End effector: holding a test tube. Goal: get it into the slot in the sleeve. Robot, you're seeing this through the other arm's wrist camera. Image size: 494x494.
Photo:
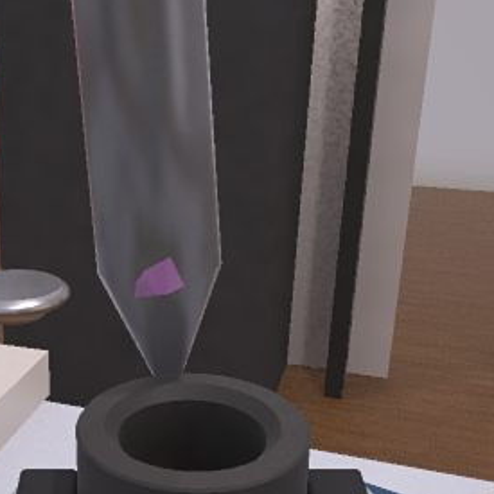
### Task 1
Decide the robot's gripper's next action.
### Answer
Tilt the test tube's back end 5° right and 6° closer to the camera, pivoting on its tip. Shift the test tube 0.004 m right and 0.016 m closer to the camera. Then slide it straight in.
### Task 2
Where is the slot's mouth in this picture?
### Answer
x=192, y=422
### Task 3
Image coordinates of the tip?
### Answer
x=167, y=372
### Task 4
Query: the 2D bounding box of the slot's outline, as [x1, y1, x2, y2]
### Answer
[118, 388, 267, 462]
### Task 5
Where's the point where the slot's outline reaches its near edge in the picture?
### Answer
x=193, y=463
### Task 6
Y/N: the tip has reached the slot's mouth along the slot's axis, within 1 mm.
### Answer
Yes
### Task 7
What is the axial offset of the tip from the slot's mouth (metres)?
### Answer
0.000 m
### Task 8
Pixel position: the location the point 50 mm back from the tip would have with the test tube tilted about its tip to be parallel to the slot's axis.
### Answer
x=170, y=59
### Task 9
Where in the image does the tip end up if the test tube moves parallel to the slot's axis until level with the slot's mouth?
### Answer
x=167, y=375
